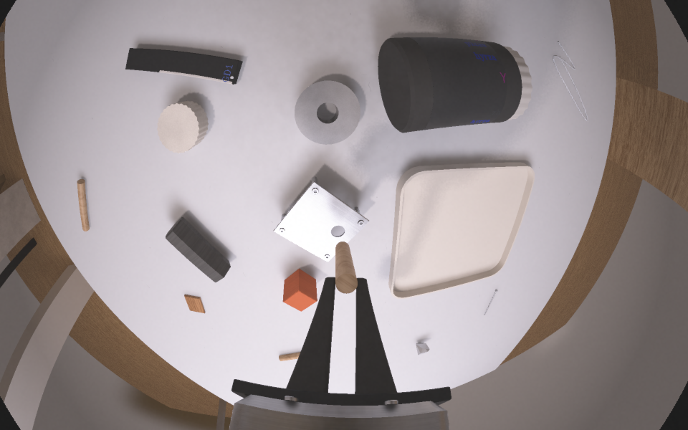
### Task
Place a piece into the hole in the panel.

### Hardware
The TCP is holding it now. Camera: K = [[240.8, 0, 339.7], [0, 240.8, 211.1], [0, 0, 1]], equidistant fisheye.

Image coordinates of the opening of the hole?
(337, 231)
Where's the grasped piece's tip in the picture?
(342, 248)
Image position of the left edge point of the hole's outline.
(330, 232)
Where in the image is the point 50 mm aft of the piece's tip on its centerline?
(345, 270)
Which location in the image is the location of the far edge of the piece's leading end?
(343, 254)
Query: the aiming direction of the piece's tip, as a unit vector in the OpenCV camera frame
[-0.02, -0.10, 0.99]
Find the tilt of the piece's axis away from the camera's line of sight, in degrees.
15°
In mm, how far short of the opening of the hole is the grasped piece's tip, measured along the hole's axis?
23.1 mm
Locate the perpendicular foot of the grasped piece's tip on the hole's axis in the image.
(341, 248)
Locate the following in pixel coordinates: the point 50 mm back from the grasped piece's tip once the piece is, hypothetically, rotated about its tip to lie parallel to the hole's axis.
(352, 297)
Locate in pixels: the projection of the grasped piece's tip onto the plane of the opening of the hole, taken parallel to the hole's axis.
(339, 231)
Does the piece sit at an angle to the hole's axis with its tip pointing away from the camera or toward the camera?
away
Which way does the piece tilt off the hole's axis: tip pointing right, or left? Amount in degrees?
right, 1°
